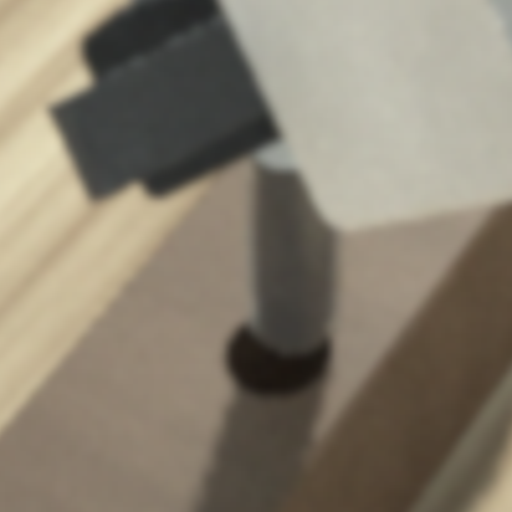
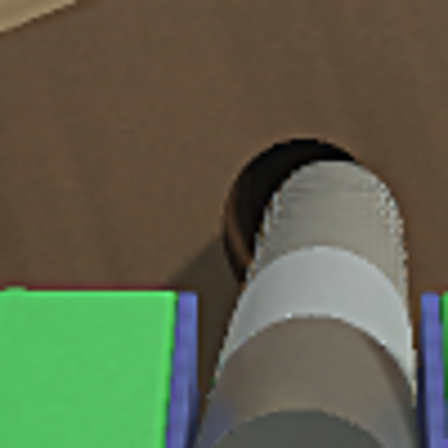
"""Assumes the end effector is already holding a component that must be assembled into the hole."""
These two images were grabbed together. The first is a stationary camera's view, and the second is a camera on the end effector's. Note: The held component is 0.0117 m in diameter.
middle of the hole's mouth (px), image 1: x=278, y=352
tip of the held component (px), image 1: x=294, y=317
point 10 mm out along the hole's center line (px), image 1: x=273, y=300
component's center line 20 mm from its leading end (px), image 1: x=294, y=218
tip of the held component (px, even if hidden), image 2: x=333, y=235
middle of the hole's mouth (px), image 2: x=303, y=226
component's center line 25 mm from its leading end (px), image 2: x=325, y=304
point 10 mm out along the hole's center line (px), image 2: x=298, y=238
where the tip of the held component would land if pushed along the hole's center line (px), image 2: x=334, y=229
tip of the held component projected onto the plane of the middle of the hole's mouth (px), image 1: x=297, y=342
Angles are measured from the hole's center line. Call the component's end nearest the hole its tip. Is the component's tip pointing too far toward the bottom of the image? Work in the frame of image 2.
No
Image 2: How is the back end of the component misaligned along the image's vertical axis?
Tilted down
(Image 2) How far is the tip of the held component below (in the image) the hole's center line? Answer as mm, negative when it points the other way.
0.2
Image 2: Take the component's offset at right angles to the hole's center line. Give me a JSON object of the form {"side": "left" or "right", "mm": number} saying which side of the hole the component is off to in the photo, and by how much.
{"side": "right", "mm": 2.7}
